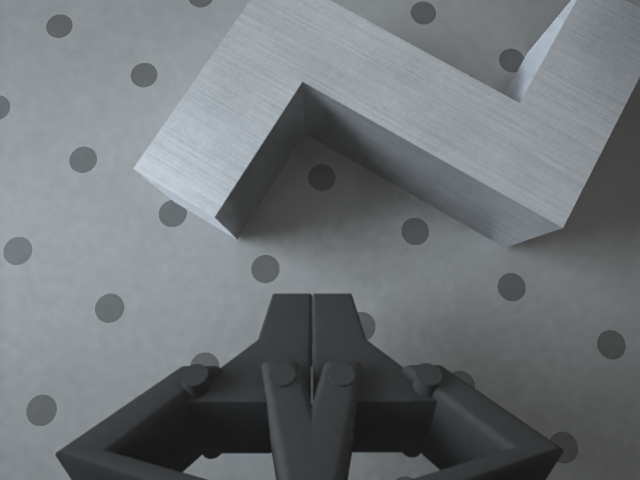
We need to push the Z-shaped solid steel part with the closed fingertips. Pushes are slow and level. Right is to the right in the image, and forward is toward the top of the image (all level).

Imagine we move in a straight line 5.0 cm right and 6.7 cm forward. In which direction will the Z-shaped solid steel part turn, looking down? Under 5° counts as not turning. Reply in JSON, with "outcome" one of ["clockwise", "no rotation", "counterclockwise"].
{"outcome": "counterclockwise"}

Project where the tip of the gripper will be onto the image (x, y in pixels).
(506, 56)

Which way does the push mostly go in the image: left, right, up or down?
up

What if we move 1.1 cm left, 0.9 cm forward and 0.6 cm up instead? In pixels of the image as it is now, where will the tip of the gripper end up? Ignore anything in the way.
(263, 277)

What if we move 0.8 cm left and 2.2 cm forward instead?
(278, 228)
